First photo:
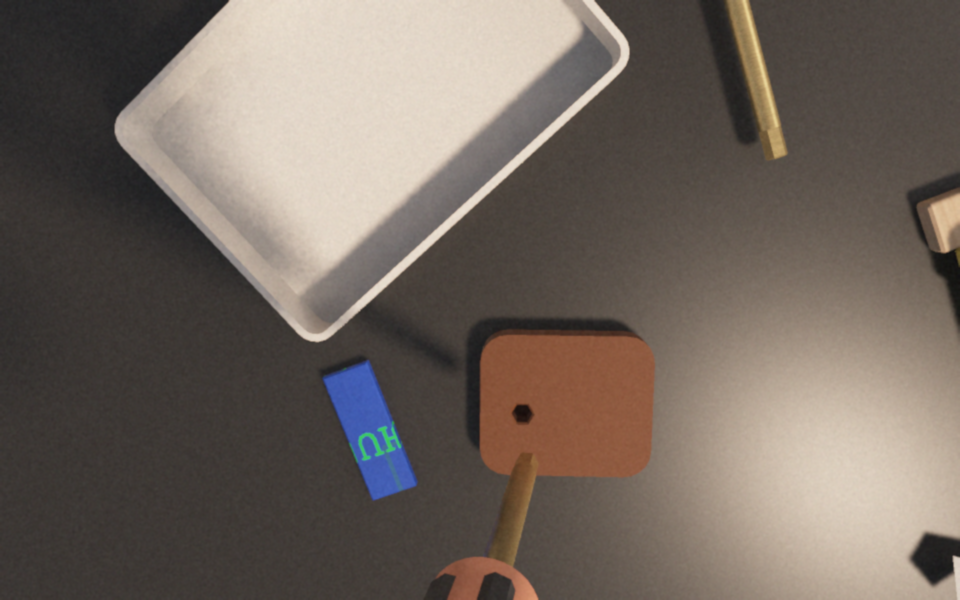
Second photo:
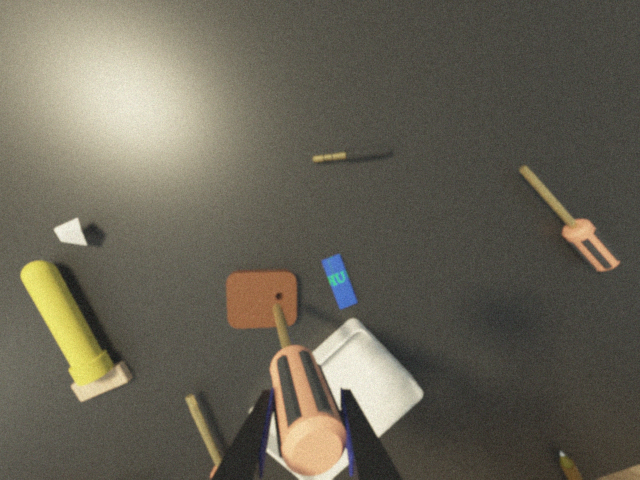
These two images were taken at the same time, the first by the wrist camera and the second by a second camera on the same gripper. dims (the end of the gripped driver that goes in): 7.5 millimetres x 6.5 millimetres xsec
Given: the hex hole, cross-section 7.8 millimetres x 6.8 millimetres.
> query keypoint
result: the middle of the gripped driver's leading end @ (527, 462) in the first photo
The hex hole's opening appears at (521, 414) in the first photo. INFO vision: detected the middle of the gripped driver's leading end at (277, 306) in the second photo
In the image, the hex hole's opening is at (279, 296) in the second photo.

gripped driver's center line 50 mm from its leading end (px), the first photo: (506, 532)
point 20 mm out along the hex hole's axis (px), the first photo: (522, 431)
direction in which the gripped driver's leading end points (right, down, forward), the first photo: [0.17, -0.15, 0.97]
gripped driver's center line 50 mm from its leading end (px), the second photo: (284, 335)
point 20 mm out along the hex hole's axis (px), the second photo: (279, 304)
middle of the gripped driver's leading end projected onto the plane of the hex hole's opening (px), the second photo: (278, 292)
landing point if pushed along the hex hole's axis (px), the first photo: (525, 425)
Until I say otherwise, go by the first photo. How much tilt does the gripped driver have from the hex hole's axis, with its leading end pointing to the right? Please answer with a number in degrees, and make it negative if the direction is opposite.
7
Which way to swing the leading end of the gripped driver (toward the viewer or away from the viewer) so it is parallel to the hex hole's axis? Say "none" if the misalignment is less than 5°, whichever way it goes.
none
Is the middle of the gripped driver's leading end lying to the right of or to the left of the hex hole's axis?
right
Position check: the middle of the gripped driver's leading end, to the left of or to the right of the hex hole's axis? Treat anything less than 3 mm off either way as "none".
none
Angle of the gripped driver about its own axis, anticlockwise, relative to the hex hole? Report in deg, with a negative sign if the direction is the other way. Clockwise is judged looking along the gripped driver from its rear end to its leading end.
0
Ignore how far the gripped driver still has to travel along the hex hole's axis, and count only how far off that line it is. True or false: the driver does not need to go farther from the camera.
True
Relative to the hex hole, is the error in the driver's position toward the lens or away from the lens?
Away from the lens
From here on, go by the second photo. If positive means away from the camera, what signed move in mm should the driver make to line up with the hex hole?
+4.3 mm
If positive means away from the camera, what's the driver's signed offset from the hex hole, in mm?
-4.3 mm
